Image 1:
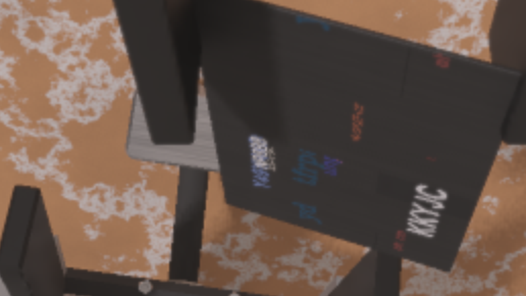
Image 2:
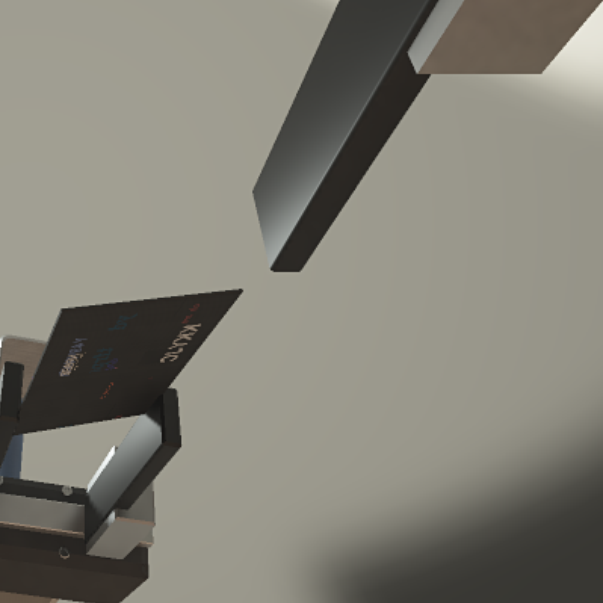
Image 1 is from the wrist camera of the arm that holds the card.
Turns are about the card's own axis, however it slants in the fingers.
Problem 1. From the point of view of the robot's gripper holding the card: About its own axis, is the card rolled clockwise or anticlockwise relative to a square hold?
Clockwise
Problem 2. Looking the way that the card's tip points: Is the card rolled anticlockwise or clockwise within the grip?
Clockwise
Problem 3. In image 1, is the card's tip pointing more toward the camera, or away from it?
Away
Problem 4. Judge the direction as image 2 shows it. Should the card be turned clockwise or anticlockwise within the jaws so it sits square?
Clockwise
